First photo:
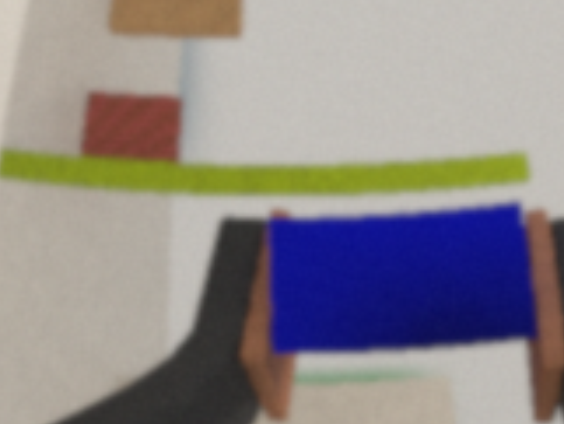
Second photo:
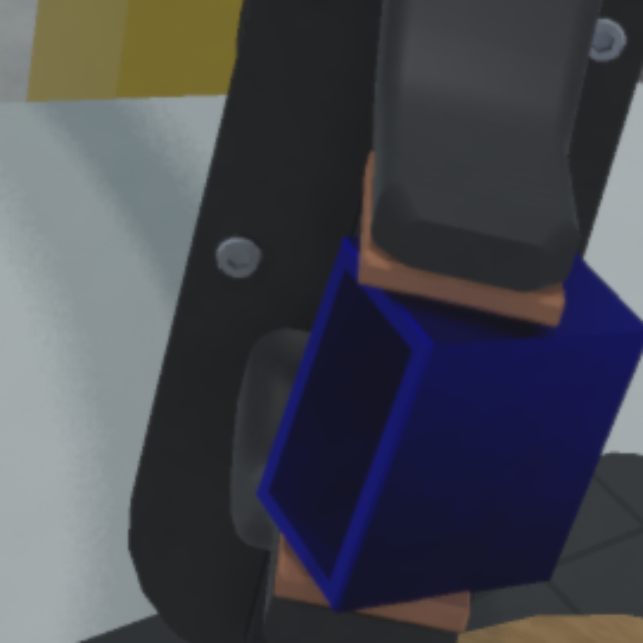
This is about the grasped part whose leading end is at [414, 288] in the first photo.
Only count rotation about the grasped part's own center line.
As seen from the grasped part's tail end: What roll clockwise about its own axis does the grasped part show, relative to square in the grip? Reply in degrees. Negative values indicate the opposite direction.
-4.2
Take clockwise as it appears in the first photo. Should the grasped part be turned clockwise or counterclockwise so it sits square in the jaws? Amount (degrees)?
4.2° clockwise
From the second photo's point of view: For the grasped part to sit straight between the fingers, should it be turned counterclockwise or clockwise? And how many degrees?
4.2° counterclockwise
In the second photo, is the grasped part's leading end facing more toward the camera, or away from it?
toward
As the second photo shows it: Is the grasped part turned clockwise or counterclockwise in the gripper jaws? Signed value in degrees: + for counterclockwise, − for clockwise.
-4.2
